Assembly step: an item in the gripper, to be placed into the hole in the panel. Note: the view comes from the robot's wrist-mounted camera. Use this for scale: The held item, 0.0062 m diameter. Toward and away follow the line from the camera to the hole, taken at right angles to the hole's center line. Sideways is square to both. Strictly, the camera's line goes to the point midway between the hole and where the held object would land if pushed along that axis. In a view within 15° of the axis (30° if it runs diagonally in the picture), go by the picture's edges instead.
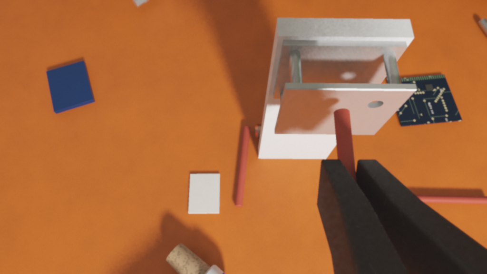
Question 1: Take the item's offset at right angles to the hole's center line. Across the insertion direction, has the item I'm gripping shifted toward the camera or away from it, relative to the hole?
It has shifted toward the camera.
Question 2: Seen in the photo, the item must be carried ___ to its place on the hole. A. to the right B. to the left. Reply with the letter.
A
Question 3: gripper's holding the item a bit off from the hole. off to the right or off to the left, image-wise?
to the left
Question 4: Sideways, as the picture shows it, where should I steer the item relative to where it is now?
Further right
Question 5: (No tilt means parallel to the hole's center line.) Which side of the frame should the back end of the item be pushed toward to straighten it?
Right
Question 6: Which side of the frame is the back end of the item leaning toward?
Left
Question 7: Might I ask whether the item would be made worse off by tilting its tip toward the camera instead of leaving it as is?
Yes
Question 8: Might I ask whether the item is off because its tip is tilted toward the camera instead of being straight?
Yes
